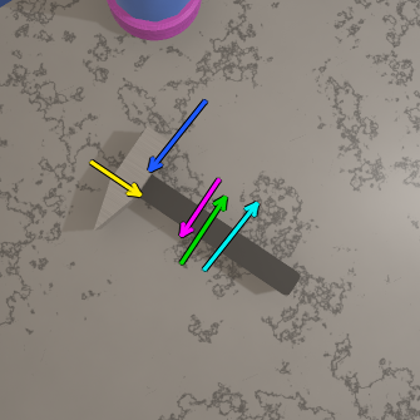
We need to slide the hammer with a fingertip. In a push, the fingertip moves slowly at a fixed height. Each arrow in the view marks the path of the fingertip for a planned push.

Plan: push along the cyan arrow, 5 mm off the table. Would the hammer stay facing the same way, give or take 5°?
No
